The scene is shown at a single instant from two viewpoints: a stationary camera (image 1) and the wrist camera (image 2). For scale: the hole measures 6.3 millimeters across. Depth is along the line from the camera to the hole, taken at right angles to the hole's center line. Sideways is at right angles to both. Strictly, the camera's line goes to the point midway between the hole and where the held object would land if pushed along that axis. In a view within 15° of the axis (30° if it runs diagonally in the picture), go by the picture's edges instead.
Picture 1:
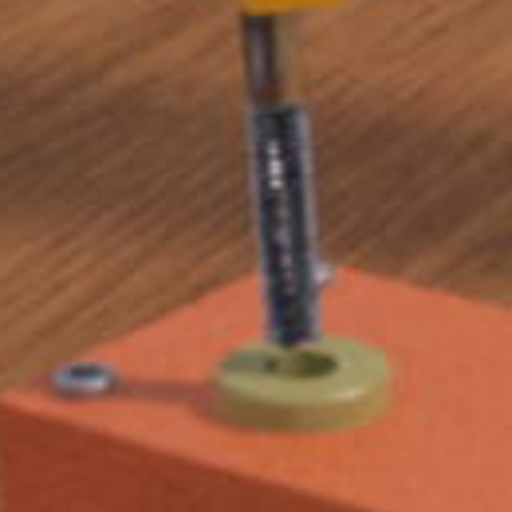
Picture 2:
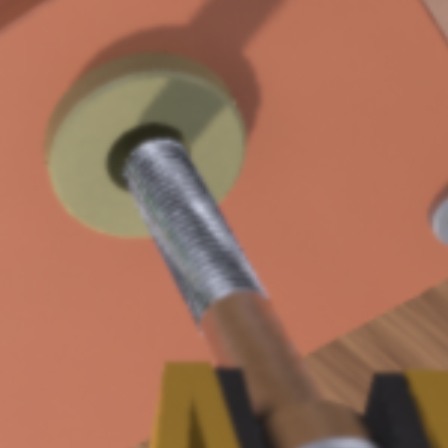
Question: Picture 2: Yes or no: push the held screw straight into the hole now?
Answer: No. Swing the held screw's back end 4 deg to the left, pivoting on its leading end. Move the held screw 0.6 mm away from the viewer. Then guide it straight in.
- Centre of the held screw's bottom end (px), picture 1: [292, 340]
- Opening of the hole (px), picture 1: [301, 365]
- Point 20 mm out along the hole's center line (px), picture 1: [294, 132]
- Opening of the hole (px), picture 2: [148, 159]
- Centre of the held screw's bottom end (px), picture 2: [156, 166]
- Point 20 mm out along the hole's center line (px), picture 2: [204, 313]
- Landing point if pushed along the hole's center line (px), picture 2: [150, 151]
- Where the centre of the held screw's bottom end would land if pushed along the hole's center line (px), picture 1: [293, 366]

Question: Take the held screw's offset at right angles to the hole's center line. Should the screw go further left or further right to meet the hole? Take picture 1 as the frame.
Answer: right

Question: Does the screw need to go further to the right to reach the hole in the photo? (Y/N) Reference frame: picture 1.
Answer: Y
